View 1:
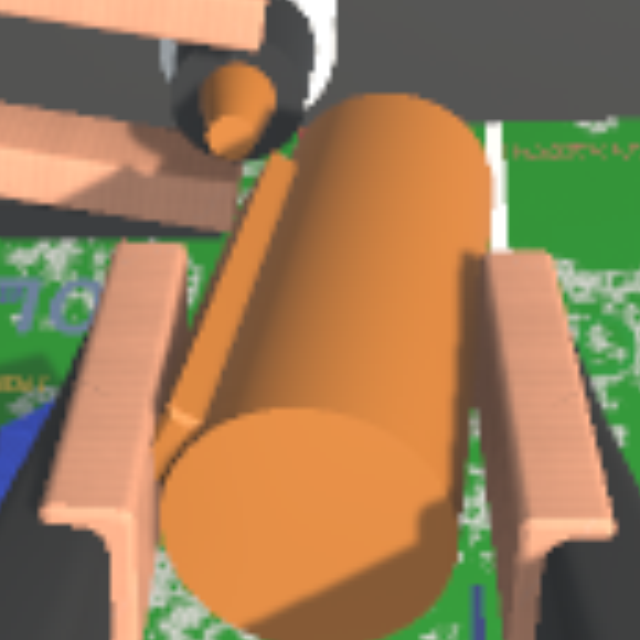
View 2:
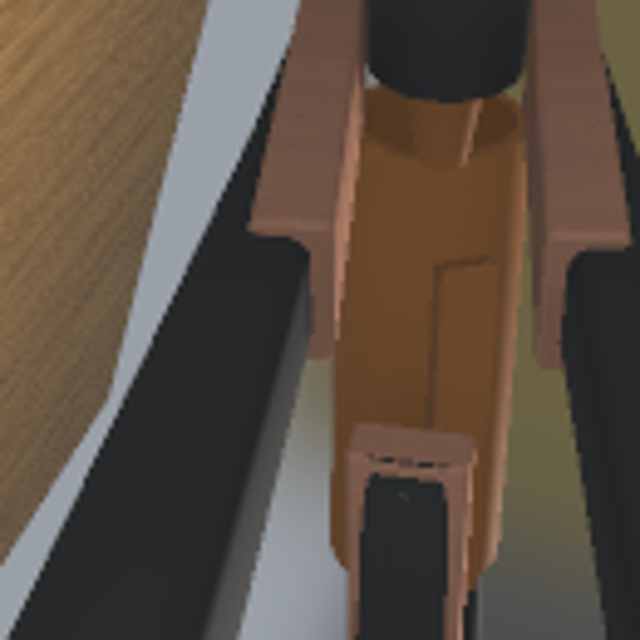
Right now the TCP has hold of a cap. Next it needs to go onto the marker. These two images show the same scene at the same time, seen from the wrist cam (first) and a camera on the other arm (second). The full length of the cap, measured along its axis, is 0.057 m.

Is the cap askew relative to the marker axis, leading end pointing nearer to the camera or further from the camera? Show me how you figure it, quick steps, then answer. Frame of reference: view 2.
Leading end at (435, 116)
30 mm back along its center line: (423, 357)
If it were straight, that would be at (426, 339)
The difference has a component of 19.3 px nearer to the camera
At about 5.64 px/mm, that's 19.3 / 5.64 = 3.4 mm
Its tail end leans asin(3.4 / 30) = 7° that way, so its leading end points further from the camera
Answer: further
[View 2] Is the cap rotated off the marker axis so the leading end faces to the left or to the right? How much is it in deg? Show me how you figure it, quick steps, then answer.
Leading end at (435, 116)
30 mm back along its center line: (423, 357)
If it were straight, that would be at (426, 339)
The difference has a component of 2.4 px to the left
At about 9.02 px/mm, that's 2.4 / 9.02 = 0.3 mm
Its tail end leans asin(0.3 / 30) = 1° that way, so its leading end points to the right
Answer: right, 1°
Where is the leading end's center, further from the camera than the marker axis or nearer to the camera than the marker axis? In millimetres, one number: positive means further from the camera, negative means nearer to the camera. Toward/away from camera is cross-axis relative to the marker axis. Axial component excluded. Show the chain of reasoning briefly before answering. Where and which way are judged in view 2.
View 2: leading end at (435, 116), marker at (441, 156)
View 1: leading end at (389, 188), marker at (231, 137)
Let g be the gap along the axis, d the offset away from view 2's camera, and s the offset to the right in view 2
s ≈ -0.8 mm
In view 2 it looks -4.2 mm out along the axis: 0.84 g - 0.54 d = -4.2
In view 1 it looks 15.6 mm across the axis (right is positive): 1.0 d - 0.02 s = 15.6
Solving: g = 5.0 mm, d = 15.6 mm
Answer: 15.6
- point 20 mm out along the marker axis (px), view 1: (217, 226)
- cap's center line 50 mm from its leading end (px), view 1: (321, 476)
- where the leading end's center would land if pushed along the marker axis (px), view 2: (436, 73)
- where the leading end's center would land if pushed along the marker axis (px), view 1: (388, 167)
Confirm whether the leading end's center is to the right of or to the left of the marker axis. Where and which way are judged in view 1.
right
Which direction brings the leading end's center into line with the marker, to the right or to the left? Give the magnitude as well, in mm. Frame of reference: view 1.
left, 15.4 mm
